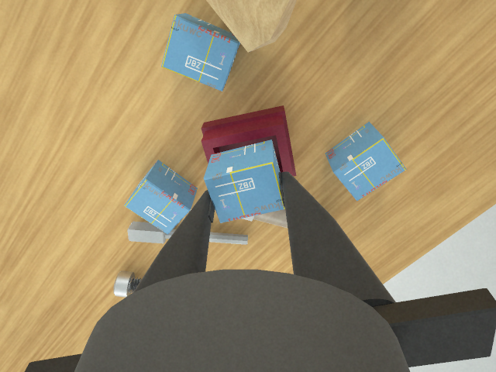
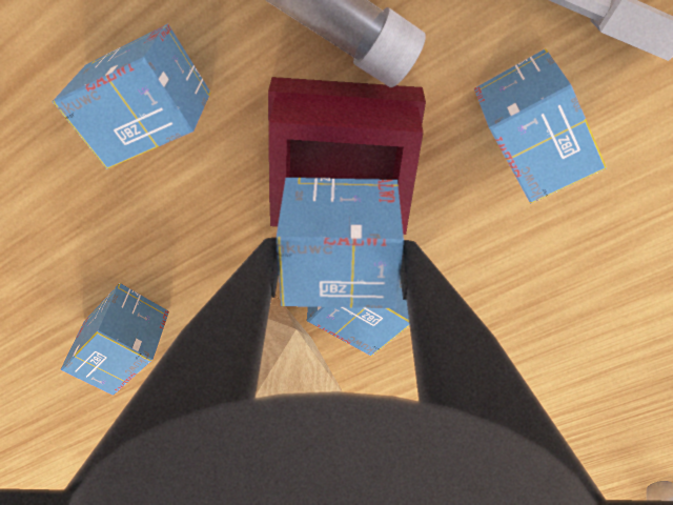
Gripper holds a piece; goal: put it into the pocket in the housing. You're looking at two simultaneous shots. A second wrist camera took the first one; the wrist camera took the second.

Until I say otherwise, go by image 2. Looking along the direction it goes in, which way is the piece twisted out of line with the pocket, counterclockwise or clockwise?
It's twisted 3° counterclockwise out of line.
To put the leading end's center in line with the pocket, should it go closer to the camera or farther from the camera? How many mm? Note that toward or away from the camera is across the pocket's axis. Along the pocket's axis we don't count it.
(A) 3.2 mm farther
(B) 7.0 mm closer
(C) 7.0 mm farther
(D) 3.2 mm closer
D
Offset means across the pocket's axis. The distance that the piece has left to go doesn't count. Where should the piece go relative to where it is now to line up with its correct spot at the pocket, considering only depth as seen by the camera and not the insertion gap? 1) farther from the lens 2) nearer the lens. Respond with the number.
2
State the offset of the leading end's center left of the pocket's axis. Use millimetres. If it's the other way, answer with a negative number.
+0.1
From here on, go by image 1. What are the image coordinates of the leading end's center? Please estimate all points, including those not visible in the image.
[247, 167]
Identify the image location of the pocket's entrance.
[249, 164]
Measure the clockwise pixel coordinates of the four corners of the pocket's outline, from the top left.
[212, 147], [275, 135], [284, 180], [225, 191]
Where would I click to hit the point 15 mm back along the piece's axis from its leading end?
[246, 181]
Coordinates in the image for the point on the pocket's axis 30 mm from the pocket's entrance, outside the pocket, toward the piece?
[247, 191]
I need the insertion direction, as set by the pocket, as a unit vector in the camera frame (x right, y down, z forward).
[0.03, -0.47, 0.88]
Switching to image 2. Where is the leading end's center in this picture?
[340, 212]
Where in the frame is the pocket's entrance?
[342, 182]
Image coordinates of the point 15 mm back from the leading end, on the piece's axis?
[340, 244]
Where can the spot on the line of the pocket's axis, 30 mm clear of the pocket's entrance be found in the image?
[340, 242]
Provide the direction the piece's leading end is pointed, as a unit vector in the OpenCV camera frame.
[0.01, -0.63, 0.77]
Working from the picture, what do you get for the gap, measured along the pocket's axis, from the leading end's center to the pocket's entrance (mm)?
11.3
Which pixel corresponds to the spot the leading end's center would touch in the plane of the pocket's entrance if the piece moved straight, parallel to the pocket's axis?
[341, 191]
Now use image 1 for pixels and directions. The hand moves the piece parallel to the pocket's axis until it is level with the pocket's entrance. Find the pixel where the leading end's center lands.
[248, 159]
